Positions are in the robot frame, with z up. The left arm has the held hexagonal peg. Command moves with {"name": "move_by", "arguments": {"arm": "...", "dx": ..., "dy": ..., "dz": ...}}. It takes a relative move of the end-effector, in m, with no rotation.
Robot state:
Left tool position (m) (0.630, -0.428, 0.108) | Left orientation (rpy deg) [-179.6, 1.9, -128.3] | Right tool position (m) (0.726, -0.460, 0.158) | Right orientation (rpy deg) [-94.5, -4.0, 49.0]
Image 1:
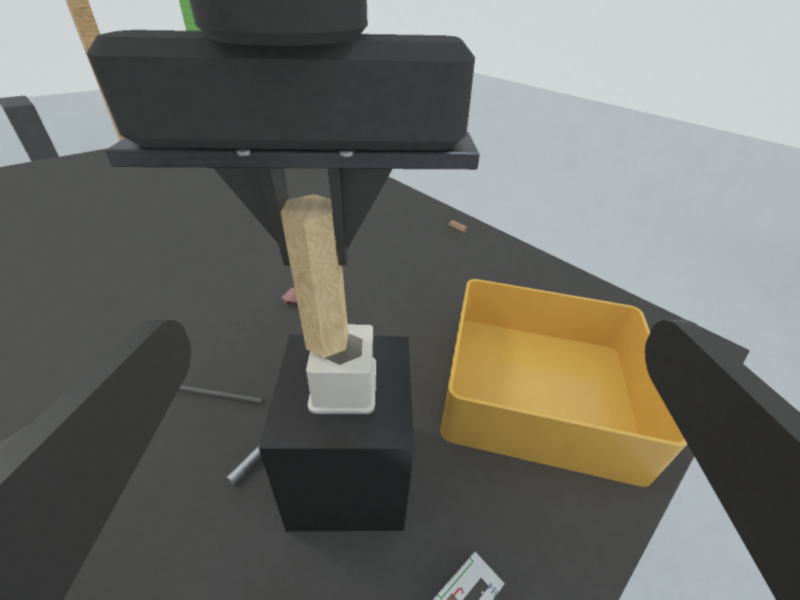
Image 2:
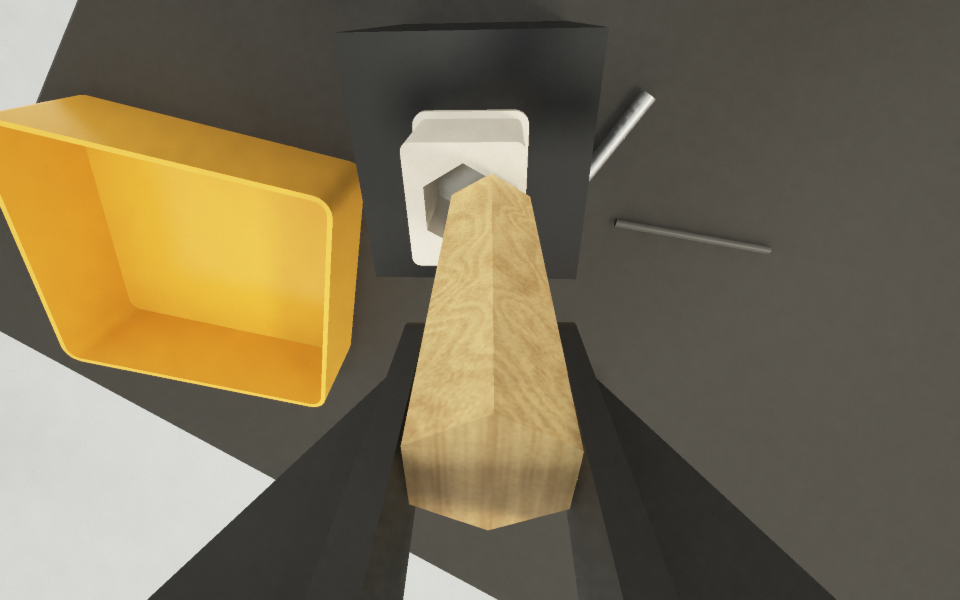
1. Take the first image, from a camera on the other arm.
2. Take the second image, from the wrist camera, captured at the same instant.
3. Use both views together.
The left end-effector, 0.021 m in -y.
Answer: {"name": "move_by", "arguments": {"arm": "left", "dx": 0.000, "dy": -0.021, "dz": 0.000}}
